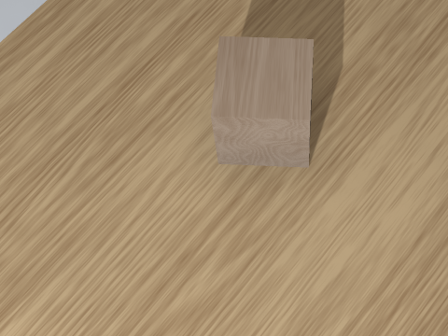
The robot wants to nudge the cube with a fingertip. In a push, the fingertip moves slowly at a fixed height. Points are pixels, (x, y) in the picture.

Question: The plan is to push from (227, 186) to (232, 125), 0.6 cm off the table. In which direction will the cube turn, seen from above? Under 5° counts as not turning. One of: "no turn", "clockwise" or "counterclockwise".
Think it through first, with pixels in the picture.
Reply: In the picture, it goes mostly up.
The center of mass is at (264, 103). Projected to the push's height, it's at (265, 122).
The push's line passes left of the center of mass.
Pushing up, left of the center of mass, turns it clockwise.
Answer: clockwise
